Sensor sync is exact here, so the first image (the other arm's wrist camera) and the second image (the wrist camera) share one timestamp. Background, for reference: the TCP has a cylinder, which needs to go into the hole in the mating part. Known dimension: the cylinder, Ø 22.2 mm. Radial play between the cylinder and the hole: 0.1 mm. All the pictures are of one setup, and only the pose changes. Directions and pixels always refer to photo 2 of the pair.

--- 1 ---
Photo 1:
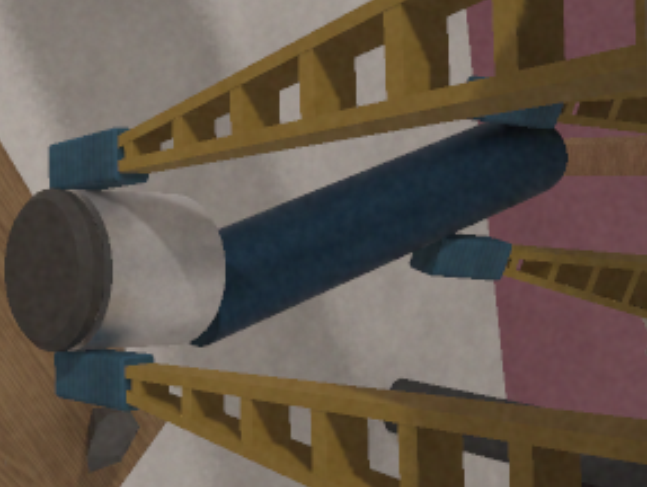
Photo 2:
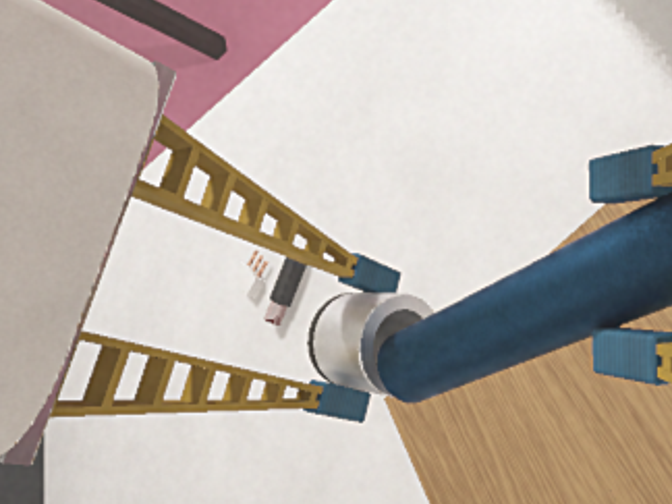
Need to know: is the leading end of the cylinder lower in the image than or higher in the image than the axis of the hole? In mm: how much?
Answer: Lower, 6 mm

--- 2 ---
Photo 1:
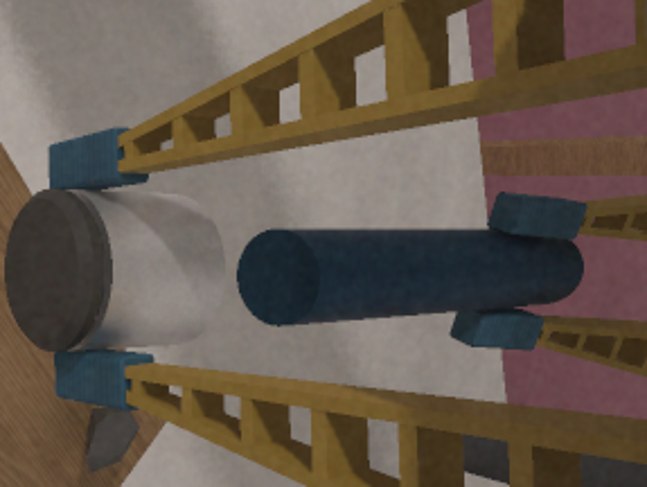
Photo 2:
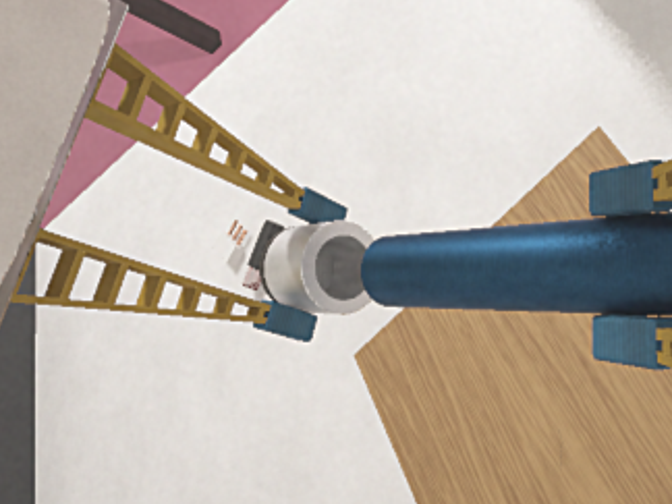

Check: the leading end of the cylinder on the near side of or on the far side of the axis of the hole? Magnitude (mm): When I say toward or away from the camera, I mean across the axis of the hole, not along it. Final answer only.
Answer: Near side, 2 mm

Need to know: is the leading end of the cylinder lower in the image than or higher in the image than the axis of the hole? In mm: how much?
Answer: Lower, 1 mm

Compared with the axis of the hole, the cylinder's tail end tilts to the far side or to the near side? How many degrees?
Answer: Far side, 3°

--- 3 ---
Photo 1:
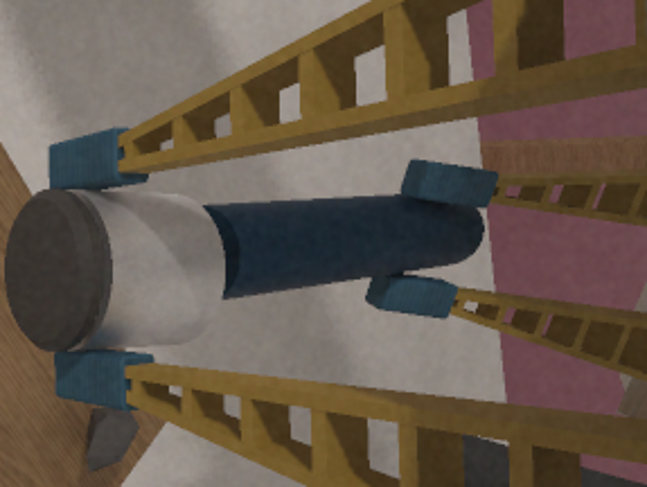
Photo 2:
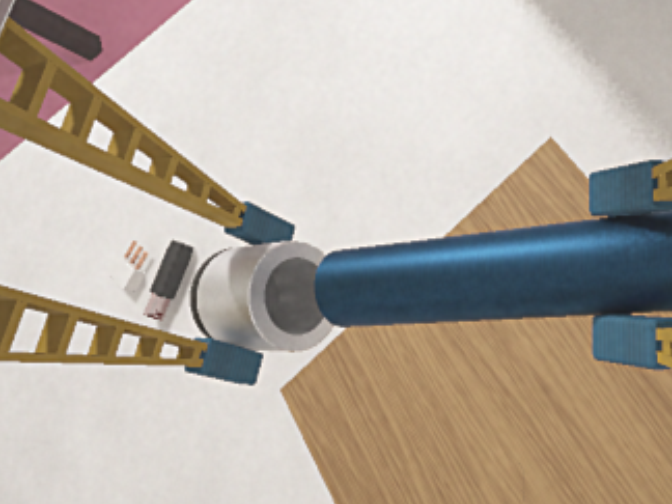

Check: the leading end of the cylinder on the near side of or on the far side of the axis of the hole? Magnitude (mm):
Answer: Far side, 6 mm

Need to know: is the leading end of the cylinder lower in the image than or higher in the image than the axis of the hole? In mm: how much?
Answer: Higher, 2 mm

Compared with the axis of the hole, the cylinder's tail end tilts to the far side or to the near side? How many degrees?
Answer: Far side, 9°

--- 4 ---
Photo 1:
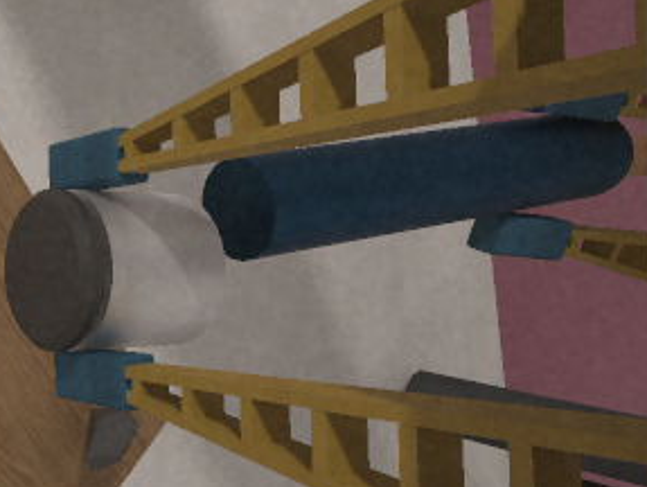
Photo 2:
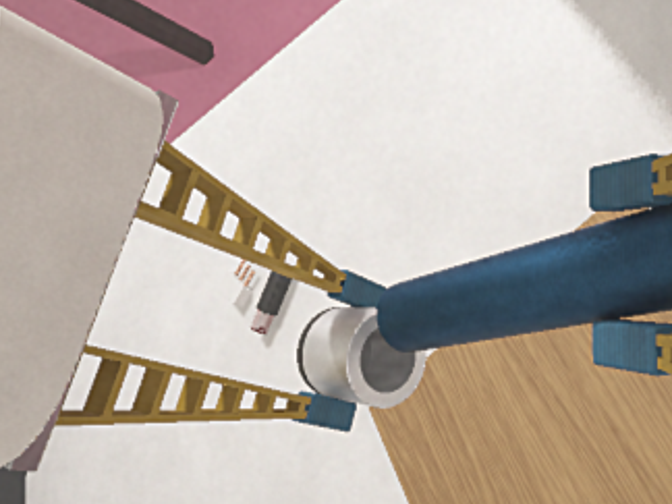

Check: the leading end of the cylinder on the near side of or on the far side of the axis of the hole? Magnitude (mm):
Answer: Near side, 4 mm

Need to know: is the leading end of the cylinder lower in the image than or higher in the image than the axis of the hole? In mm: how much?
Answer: Higher, 14 mm

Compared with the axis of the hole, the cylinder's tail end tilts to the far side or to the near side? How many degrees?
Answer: Near side, 4°
